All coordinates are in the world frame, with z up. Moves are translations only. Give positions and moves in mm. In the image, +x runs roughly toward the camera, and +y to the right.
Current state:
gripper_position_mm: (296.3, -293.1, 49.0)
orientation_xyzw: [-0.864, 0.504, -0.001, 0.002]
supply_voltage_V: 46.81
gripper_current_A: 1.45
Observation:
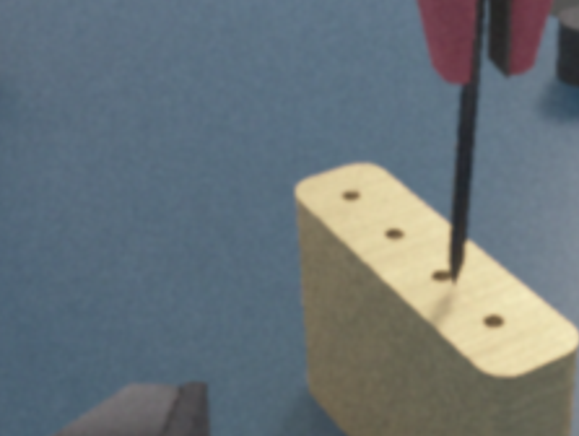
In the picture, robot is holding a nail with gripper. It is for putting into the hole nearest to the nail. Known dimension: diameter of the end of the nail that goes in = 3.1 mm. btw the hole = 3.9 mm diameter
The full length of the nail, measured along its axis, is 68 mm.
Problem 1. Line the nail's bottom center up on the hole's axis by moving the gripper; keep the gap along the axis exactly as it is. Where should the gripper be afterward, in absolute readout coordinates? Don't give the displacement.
(293.5, -295.7, 49.0)
